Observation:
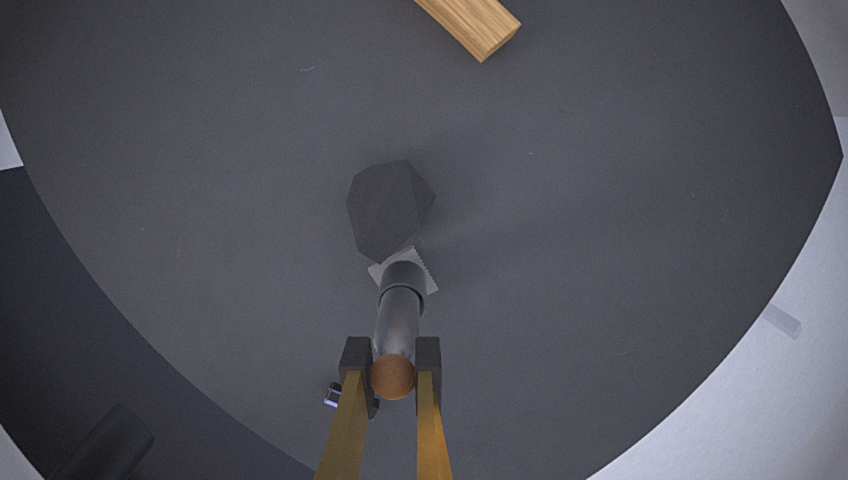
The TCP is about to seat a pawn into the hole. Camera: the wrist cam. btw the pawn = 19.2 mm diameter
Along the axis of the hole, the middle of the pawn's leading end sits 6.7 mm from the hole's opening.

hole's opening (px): [401, 305]
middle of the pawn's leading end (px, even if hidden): [400, 303]
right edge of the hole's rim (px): [424, 308]
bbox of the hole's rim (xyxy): [378, 285, 424, 324]
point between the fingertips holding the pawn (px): [394, 362]
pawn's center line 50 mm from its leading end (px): [393, 369]
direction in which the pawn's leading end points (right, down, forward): [-0.01, -0.32, 0.95]
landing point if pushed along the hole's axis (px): [401, 296]

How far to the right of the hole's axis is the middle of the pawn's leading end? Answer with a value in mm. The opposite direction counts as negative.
-0.7

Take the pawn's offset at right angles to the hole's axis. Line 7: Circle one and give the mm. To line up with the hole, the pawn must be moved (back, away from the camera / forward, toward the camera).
Back, away from the camera, 5.2 mm

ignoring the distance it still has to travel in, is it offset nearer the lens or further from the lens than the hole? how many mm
nearer the lens, 5.2 mm
